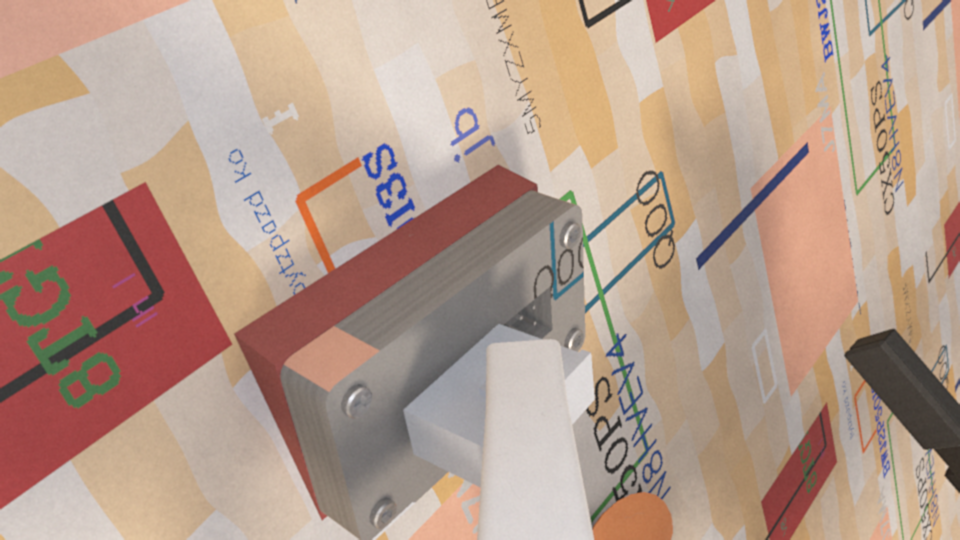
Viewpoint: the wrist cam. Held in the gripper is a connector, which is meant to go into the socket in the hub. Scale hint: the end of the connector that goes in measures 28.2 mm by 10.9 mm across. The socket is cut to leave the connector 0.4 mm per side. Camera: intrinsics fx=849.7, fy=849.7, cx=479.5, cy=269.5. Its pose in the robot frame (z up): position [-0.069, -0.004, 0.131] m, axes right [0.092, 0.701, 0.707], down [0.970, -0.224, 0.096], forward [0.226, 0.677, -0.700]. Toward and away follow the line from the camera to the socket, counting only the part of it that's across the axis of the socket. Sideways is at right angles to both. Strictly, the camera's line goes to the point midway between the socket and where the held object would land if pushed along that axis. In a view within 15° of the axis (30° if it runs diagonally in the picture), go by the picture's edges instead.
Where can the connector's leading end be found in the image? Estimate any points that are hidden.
(456, 386)
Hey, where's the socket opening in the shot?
(508, 344)
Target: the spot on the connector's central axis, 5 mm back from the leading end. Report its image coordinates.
(477, 395)
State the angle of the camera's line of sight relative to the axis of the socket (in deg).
58.7°
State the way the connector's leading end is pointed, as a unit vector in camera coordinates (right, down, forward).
[-0.78, -0.25, 0.57]
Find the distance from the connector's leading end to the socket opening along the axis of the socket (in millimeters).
1 mm
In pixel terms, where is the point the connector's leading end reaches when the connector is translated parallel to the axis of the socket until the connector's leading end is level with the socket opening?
(452, 383)
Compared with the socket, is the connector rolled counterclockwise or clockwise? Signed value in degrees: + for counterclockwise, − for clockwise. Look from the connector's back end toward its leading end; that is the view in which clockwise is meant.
0.0
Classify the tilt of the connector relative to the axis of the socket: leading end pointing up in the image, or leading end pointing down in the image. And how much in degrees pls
down, 4.2°
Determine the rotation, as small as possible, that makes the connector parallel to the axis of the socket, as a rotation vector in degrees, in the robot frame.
[2, 4, -1]
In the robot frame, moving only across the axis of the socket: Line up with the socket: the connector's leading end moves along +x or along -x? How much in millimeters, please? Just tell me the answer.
-x, 3 mm
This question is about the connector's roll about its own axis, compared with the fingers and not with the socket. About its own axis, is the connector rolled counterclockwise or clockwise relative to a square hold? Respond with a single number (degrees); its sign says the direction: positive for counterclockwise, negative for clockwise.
-0.1
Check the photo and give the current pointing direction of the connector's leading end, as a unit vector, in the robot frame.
[-0.18, -0.11, -0.98]
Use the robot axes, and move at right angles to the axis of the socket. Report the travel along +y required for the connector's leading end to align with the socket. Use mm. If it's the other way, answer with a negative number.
+17
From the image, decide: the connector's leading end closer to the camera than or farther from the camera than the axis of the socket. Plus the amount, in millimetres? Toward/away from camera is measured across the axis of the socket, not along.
closer, 12 mm
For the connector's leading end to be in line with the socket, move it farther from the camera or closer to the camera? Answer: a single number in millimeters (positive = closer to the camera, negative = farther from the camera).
-12
